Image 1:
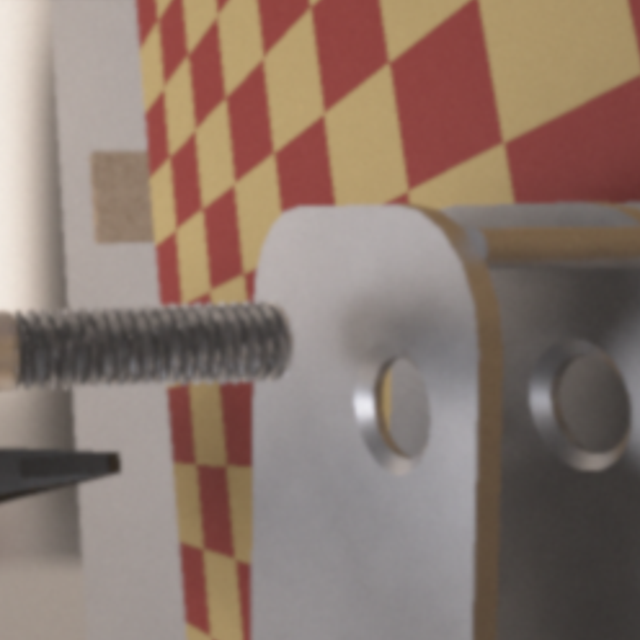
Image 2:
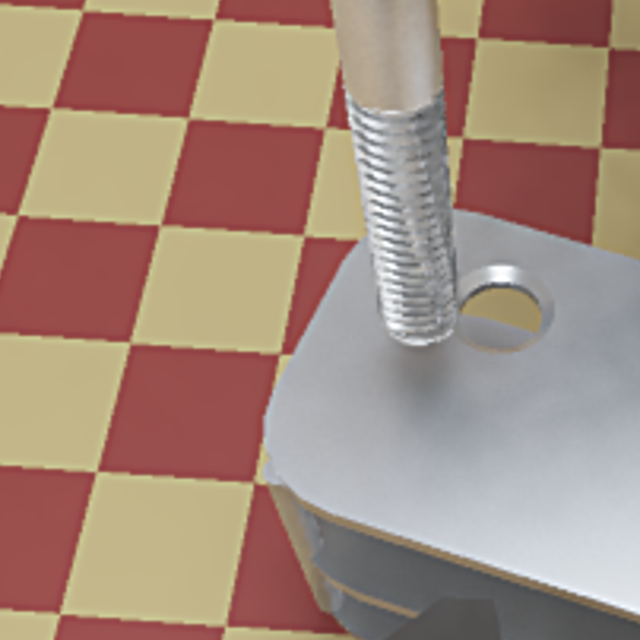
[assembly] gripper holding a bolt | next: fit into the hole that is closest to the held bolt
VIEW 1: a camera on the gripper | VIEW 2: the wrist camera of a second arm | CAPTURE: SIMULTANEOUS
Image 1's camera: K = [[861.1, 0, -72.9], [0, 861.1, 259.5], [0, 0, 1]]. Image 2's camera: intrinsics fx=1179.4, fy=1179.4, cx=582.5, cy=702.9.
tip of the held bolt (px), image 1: [275, 340]
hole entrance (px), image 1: [389, 407]
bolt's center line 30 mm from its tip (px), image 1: [76, 347]
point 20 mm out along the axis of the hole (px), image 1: [242, 410]
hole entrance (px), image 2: [500, 309]
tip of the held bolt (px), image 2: [420, 315]
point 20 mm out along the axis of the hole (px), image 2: [494, 214]
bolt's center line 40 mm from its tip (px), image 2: [393, 77]
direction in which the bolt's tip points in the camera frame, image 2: [-0.05, 0.40, 0.92]
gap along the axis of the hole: 9.8 mm
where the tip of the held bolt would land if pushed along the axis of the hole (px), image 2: [426, 358]
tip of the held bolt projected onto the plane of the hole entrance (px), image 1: [340, 339]
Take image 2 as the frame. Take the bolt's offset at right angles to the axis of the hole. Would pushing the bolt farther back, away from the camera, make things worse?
No
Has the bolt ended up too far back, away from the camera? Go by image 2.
No
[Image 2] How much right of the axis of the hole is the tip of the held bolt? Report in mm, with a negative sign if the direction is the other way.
-12.3
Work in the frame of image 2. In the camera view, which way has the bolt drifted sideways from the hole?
To the left
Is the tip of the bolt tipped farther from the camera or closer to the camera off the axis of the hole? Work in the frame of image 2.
closer
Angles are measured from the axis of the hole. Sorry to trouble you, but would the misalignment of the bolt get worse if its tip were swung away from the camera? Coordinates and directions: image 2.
No
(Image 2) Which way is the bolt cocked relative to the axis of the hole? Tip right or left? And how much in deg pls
left, 2 deg
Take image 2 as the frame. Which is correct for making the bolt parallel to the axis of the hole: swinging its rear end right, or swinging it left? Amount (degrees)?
left, 2 deg
